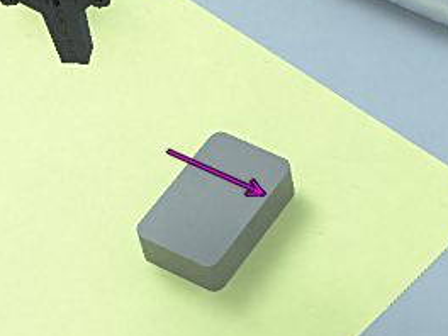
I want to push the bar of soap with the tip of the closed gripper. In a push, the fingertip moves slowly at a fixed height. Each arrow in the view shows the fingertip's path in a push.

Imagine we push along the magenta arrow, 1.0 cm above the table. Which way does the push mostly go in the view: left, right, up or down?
right

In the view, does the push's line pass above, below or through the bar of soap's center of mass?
Above it

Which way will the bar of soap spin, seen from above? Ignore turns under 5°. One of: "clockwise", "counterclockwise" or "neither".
clockwise
